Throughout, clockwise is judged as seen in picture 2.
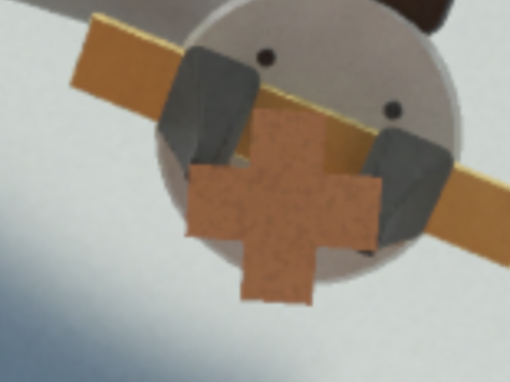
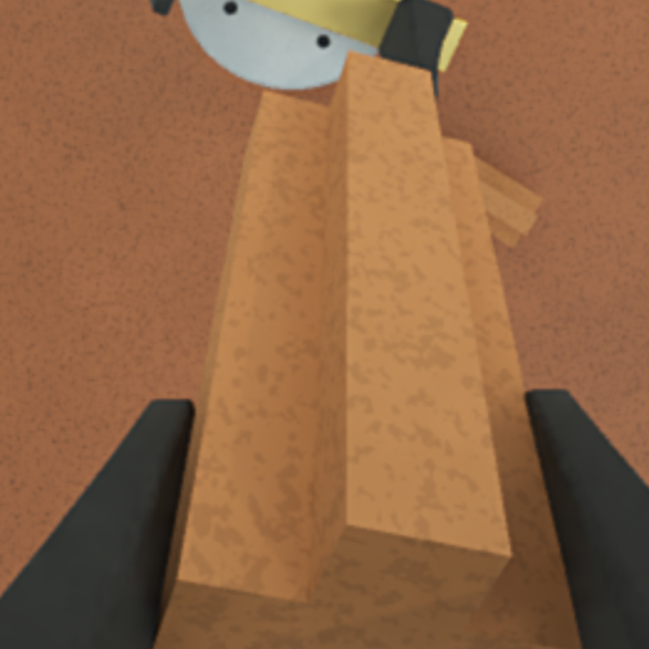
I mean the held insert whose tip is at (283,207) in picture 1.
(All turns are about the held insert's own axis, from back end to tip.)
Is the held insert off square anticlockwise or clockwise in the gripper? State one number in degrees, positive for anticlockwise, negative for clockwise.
-18.3

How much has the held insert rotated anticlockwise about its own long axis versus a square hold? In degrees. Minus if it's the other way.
-18.3

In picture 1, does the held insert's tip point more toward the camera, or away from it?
Toward

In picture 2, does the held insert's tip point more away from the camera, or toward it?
Away
